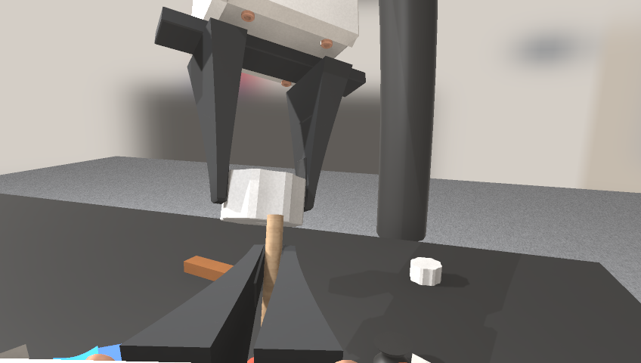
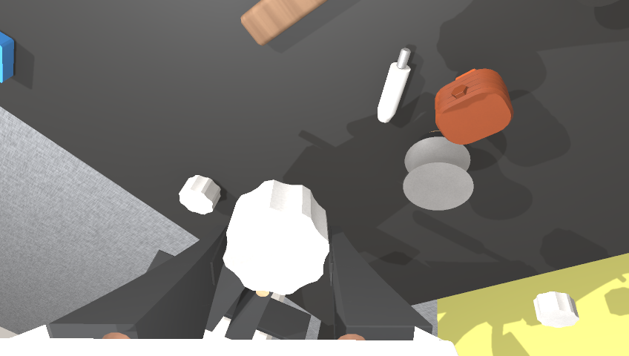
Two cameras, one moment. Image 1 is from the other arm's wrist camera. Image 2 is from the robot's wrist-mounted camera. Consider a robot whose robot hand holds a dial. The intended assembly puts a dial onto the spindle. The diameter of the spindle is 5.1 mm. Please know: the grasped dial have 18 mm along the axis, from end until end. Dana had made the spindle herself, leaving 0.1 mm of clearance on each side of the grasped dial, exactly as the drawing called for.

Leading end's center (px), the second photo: (279, 221)
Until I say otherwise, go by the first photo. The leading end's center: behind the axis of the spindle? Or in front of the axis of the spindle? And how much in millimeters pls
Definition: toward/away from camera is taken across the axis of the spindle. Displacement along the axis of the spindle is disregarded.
31.0 mm behind
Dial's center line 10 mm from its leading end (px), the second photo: (277, 238)
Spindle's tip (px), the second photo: (262, 291)
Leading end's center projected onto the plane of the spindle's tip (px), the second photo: (280, 220)
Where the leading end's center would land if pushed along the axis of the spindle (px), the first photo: (261, 225)
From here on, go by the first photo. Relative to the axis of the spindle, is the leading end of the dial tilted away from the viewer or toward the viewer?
Away
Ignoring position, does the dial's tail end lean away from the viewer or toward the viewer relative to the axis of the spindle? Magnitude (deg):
2° toward
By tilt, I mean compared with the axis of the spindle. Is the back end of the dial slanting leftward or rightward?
It slants rightward.
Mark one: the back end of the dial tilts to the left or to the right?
right
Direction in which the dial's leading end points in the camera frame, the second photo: [-0.02, -0.43, 0.90]
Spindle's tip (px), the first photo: (275, 215)
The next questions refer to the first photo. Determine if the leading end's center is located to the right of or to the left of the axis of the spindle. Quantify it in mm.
4.6 mm left
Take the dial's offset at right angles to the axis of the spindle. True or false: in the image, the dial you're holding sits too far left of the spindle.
True
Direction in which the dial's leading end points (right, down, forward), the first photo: [-0.06, 0.98, -0.19]
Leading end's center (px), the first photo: (261, 222)
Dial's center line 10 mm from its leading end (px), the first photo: (263, 197)
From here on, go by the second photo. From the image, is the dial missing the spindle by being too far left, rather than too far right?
No
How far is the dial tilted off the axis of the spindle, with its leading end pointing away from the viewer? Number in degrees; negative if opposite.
-2
